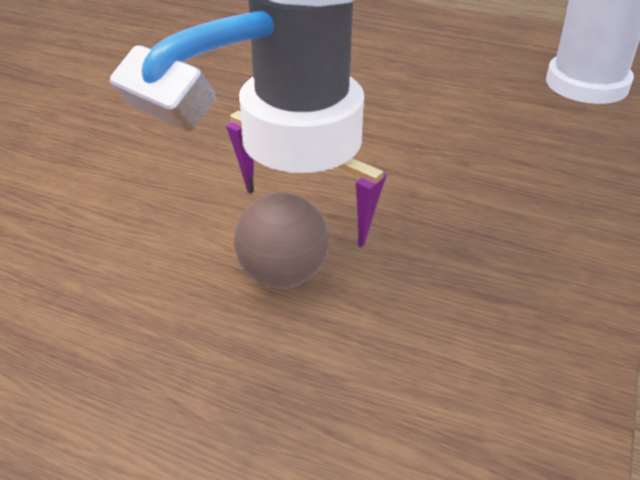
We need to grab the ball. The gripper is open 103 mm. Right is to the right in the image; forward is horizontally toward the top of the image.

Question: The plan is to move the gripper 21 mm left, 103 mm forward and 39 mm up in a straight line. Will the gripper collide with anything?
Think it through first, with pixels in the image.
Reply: Path of the gripper's tip: (303, 217) to (280, 104)
Height above the table: 39 mm to 78 mm
Nothing is in the way.
Answer: No.
